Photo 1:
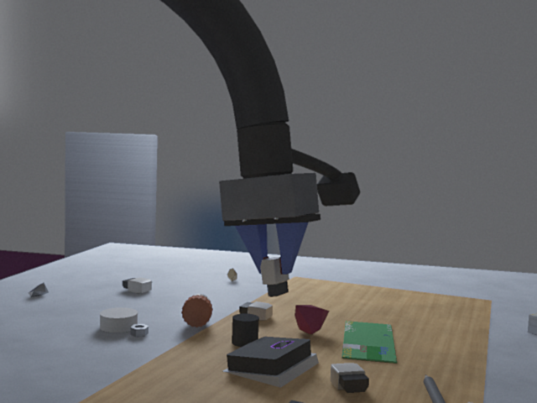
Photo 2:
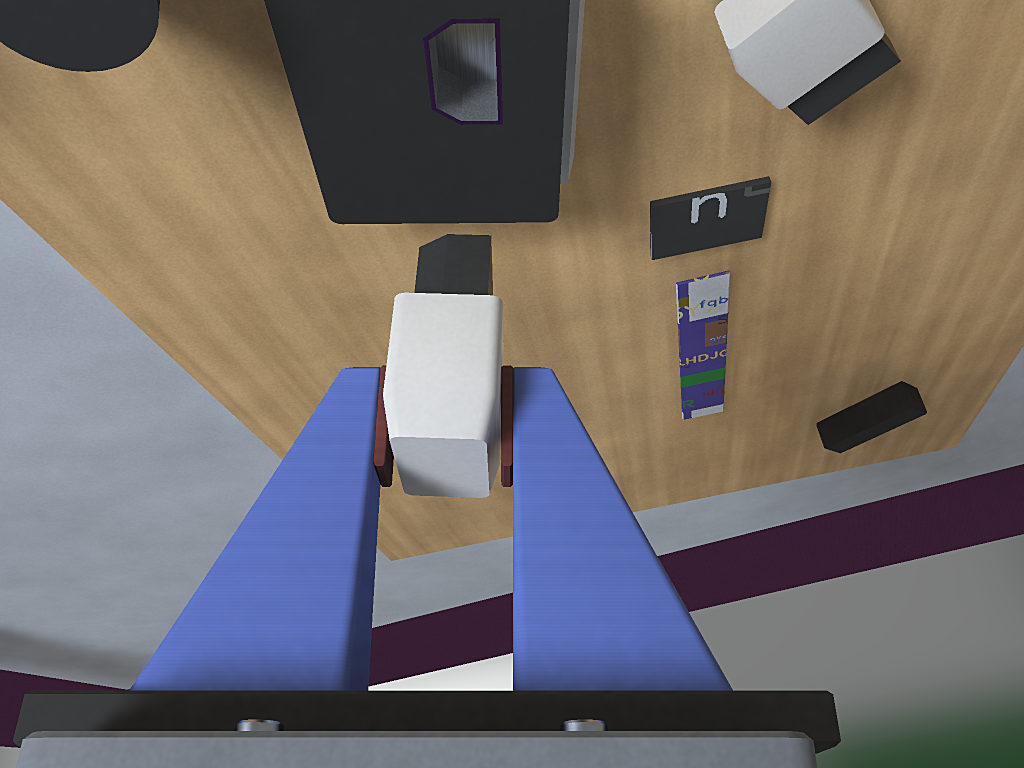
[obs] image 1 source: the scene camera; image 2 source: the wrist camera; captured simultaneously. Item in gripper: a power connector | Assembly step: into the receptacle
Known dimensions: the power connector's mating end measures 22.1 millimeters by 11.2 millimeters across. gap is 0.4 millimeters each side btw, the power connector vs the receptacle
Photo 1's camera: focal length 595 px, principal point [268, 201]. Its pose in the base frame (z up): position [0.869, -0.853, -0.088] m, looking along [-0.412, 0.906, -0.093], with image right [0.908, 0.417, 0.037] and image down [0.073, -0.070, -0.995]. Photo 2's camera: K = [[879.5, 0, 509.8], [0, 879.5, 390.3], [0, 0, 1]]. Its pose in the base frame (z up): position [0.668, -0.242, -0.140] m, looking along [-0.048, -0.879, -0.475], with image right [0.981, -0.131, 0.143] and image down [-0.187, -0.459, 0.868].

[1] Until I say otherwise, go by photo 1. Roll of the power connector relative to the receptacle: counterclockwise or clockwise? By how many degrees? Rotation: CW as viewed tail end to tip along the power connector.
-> 1° clockwise
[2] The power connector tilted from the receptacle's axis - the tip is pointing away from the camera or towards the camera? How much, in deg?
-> 1° towards
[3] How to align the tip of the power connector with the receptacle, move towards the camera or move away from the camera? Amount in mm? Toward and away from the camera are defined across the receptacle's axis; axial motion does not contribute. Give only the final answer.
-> 0.1 mm towards
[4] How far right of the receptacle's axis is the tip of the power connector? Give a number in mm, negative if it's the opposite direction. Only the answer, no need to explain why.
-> 0.2
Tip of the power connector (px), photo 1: [277, 294]
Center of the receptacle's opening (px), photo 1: [281, 344]
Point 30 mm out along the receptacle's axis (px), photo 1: [278, 312]
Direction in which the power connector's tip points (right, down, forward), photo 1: [0.12, 0.99, 0.00]
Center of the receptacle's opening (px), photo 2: [464, 75]
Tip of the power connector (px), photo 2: [458, 276]
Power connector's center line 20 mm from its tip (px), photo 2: [449, 384]
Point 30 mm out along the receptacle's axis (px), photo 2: [460, 199]
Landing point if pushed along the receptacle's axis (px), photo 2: [465, 74]
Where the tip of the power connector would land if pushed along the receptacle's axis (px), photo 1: [281, 344]
